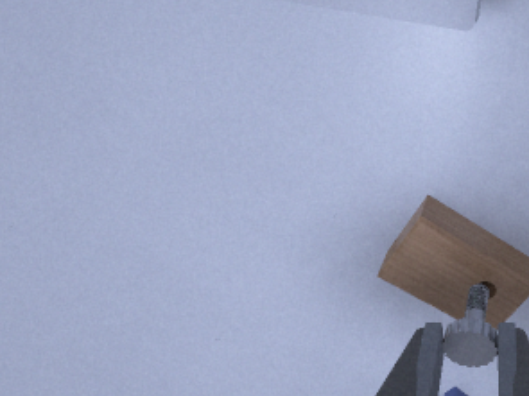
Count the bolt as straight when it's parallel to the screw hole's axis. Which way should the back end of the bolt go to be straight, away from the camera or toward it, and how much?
Toward the camera, 7 degrees.
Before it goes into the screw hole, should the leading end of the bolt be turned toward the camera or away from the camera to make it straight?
away
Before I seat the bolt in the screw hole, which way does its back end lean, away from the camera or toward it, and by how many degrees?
Away from the camera, by 7 degrees.
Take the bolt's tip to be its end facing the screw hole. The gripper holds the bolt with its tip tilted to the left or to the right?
The tip is tilted to the right.
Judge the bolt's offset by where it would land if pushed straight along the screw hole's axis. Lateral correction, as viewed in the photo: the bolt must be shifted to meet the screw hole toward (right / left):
Right
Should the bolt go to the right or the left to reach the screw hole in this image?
The right
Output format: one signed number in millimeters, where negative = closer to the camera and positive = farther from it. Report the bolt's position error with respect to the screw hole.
-3.6
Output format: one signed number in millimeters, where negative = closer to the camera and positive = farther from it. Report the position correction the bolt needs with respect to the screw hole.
3.6
